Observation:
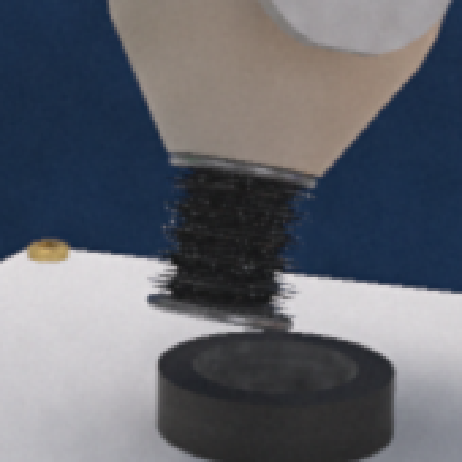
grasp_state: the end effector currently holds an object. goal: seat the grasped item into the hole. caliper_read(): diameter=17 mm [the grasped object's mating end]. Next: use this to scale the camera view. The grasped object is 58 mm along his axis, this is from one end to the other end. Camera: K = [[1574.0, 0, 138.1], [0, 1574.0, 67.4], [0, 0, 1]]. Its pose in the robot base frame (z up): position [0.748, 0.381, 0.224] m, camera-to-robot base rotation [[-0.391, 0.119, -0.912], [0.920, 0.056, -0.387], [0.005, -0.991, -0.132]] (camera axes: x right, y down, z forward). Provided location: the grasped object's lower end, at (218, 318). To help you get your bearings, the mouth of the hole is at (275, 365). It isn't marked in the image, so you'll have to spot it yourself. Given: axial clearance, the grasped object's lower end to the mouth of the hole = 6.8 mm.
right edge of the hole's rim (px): (357, 367)
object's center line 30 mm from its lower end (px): (262, 47)
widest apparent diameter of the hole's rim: 164 px
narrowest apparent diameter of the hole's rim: 52 px
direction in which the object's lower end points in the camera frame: [-0.17, 0.98, -0.09]
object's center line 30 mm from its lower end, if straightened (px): (221, 44)
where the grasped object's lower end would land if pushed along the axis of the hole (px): (217, 378)
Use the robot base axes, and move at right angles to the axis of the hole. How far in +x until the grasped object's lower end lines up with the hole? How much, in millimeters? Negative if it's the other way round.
-7.0
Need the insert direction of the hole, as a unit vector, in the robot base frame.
[0.00, 0.00, -1.00]
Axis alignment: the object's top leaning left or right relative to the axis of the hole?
right
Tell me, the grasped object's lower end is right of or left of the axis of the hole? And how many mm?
left, 6.4 mm
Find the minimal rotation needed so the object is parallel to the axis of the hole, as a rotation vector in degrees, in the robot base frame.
[4, 15, 0]
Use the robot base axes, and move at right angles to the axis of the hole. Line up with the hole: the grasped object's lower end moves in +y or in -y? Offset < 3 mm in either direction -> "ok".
+y
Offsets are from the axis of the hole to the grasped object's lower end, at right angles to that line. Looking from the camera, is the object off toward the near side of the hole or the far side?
Near side
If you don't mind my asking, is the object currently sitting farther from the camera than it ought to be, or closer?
closer
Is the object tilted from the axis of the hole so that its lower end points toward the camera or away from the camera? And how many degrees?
toward, 13.4°
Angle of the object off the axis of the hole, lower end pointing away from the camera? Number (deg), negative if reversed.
-13.4
